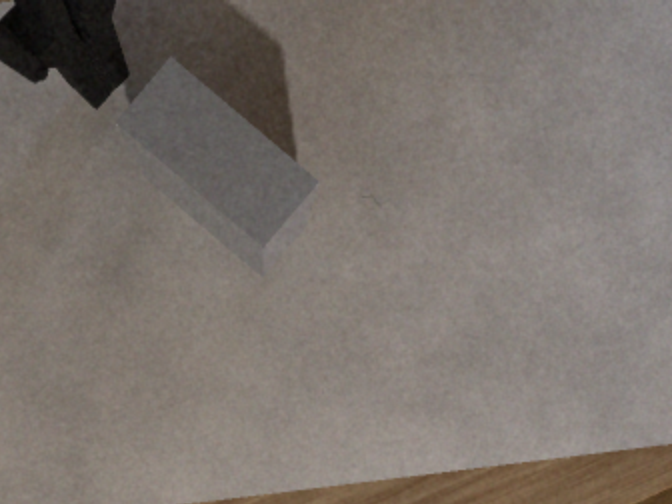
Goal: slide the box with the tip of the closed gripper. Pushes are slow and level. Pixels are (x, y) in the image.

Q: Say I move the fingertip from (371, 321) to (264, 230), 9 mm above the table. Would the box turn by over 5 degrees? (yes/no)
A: no
